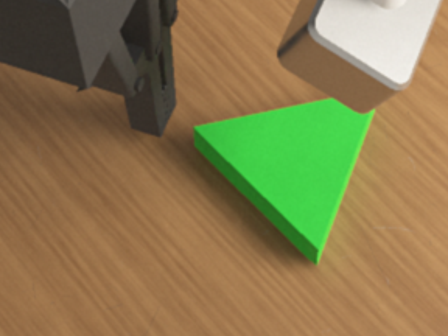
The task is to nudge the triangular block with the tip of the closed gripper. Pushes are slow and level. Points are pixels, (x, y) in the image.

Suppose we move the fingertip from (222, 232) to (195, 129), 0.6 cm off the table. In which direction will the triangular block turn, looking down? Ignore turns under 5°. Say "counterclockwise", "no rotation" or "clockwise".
clockwise
